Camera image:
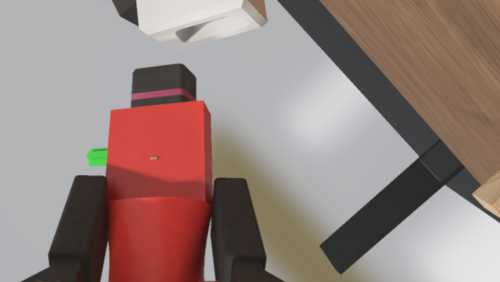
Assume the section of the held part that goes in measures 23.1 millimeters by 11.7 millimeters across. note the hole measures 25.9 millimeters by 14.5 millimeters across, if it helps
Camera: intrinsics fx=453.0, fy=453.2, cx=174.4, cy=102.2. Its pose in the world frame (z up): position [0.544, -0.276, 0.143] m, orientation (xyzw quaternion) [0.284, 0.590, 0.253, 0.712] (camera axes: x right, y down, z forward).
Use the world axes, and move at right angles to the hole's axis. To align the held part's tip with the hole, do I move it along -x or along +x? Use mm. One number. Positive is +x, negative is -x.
-3
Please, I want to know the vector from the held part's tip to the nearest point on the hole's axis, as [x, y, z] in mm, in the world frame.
[-2.7, 10.7, -15.6]
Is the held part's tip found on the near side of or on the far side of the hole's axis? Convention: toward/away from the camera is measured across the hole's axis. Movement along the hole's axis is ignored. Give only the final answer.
Far side
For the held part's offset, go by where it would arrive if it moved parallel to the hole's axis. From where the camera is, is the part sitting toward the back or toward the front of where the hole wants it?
back
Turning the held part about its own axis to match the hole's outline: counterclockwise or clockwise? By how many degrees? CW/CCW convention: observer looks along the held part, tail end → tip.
13° counterclockwise
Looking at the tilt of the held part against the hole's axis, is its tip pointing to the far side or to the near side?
Far side
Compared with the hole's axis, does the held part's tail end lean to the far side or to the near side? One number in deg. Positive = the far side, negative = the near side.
-13
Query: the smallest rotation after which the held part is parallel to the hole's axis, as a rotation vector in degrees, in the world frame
[-4, 8, -12]
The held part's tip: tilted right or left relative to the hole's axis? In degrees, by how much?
6° right
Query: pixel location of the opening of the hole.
(209, 29)
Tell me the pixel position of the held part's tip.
(162, 73)
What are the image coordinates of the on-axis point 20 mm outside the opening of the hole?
(216, 84)
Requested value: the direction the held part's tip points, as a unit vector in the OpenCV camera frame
[0.01, -0.91, 0.42]
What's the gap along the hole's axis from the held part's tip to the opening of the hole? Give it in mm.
12 mm
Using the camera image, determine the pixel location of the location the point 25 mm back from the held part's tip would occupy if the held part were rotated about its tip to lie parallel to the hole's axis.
(169, 142)
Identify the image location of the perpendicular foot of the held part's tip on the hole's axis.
(213, 62)
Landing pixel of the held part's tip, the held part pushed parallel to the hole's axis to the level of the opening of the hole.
(158, 41)
